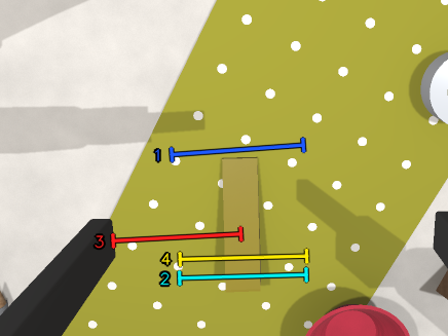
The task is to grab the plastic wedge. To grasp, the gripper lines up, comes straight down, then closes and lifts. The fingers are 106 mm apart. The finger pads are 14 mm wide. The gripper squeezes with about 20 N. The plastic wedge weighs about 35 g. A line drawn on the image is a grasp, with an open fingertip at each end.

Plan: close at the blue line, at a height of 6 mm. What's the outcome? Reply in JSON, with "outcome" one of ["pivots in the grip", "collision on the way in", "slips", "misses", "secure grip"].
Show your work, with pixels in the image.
Open fingertips: (171, 154) and (303, 145)
Way in: clear.
Between the pads: nothing. They close 18 mm to the side of it.
Answer: {"outcome": "misses"}
